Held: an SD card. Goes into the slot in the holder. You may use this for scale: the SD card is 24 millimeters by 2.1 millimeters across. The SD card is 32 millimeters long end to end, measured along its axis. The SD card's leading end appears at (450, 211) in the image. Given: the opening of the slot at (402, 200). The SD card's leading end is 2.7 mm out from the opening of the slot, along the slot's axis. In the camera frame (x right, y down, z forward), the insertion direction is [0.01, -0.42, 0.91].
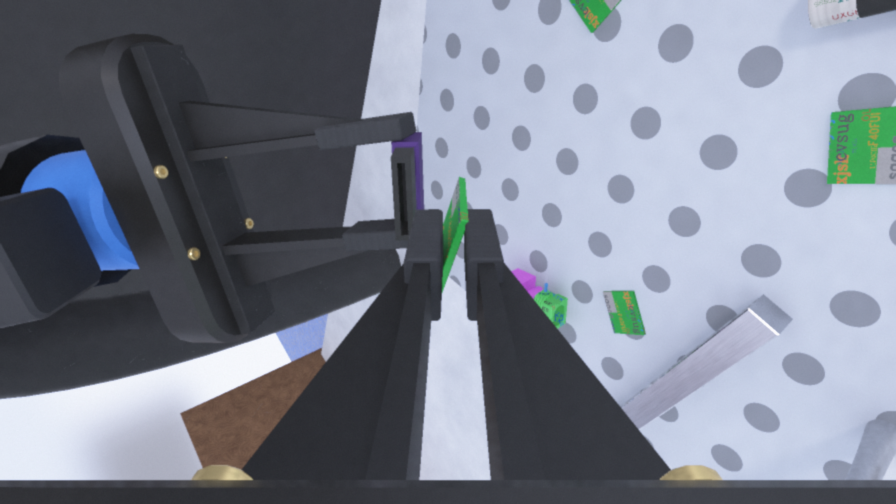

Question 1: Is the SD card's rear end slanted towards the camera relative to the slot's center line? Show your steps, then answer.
Leading end at (450, 211)
30 mm back along its center line: (450, 257)
If it were straight, that would be at (450, 250)
The difference has a component of 6.6 px away from the camera
At about 3.47 px/mm, that's 6.6 / 3.47 = 1.9 mm
Its rear end leans asin(1.9 / 30) = 4° that way, so its leading end points towards the camera
=> no
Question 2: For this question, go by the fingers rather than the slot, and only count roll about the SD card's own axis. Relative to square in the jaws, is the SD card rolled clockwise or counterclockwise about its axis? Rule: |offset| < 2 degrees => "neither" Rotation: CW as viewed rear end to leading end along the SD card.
clockwise
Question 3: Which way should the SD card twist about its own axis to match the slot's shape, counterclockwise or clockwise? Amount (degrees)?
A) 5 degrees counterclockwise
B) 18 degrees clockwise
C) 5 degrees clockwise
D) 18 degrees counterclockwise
D
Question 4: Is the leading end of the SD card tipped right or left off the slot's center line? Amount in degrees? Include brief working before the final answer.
Leading end at (450, 211)
30 mm back along its center line: (450, 257)
If it were straight, that would be at (450, 250)
The difference has a component of 1.1 px right
At about 3.81 px/mm, that's 1.1 / 3.81 = 0.3 mm
Its rear end leans asin(0.3 / 30) = 1° that way, so its leading end points left
=> left, 1 degree
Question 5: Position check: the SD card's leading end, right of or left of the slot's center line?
right
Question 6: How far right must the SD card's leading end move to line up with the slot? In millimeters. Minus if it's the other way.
-15.6
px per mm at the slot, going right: 3.1
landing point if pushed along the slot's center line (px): (450, 208)
